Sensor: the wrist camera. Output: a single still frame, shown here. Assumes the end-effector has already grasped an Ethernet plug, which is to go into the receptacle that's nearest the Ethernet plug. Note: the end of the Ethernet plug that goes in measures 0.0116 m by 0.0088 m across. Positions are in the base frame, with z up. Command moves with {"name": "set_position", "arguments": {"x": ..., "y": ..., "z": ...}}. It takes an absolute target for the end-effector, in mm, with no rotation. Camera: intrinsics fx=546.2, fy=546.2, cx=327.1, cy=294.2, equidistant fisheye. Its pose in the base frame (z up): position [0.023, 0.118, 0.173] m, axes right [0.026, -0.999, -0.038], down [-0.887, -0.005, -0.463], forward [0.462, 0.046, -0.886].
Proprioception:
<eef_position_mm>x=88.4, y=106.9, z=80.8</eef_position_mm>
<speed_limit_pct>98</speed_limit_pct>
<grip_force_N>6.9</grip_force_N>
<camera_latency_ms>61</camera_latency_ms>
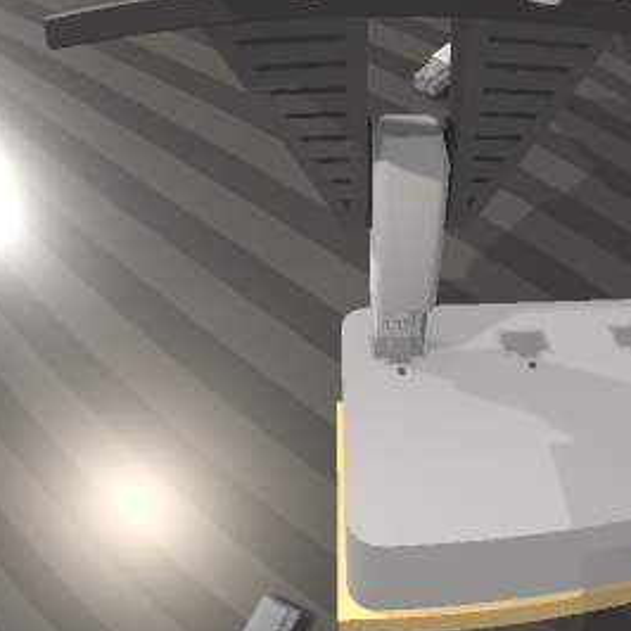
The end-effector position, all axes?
x=88.4, y=106.9, z=80.8

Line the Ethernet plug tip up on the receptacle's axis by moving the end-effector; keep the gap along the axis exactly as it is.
{"name": "set_position", "arguments": {"x": 88.4, "y": 106.9, "z": 80.8}}
